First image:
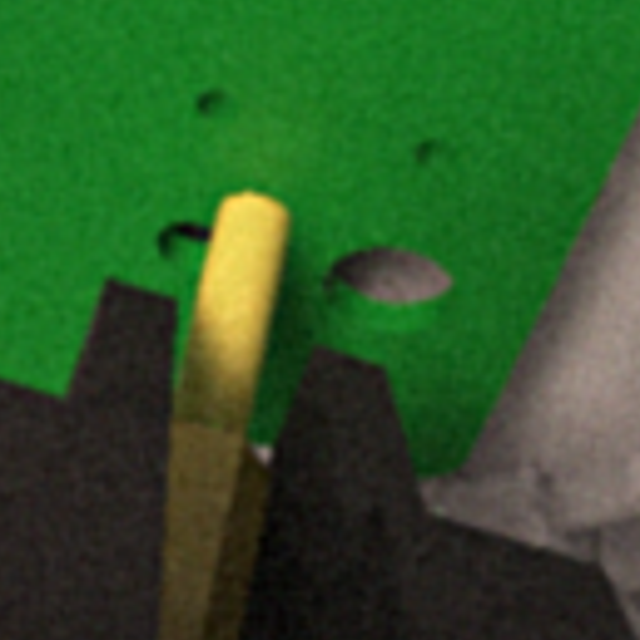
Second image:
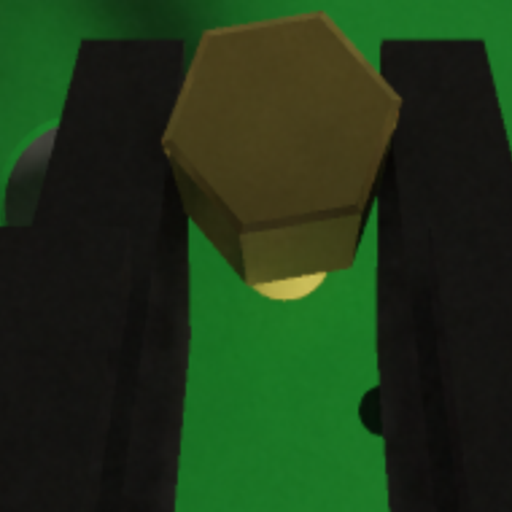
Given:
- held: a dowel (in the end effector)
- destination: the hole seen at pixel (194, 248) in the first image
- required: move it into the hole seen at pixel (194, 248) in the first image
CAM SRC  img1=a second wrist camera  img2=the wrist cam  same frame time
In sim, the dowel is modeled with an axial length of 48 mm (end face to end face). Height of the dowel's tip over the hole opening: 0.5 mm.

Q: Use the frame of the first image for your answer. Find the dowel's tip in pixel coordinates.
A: [255, 218]
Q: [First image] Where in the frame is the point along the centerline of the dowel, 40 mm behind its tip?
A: [169, 581]
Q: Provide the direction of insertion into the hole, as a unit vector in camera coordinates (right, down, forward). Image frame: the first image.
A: [0.19, -0.77, 0.61]
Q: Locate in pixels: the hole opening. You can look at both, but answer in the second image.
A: [337, 153]
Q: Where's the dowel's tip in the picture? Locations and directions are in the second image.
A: [284, 254]
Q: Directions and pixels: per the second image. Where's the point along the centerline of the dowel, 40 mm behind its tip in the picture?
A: [282, 149]
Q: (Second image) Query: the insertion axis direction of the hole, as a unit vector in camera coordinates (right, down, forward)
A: [-0.02, 0.17, 0.99]
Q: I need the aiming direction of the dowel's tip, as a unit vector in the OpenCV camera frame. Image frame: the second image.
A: [0.00, 0.27, 0.96]
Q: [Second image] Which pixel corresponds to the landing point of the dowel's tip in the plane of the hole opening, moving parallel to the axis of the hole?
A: [284, 254]
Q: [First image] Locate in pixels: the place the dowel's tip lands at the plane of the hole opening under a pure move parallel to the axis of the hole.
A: [256, 214]
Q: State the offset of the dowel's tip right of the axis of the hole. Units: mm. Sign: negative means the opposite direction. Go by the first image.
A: 5
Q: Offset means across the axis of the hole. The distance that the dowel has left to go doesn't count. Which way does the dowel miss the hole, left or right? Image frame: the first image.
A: right
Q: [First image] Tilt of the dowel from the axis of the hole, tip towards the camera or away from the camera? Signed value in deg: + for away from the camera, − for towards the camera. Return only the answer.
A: -6
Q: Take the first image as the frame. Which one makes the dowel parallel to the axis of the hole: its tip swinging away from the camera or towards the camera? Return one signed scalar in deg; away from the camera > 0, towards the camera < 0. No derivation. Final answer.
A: 6
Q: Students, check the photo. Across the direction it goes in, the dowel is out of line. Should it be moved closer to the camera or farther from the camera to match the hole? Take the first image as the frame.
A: Farther
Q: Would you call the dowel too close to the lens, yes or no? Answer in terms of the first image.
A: Yes
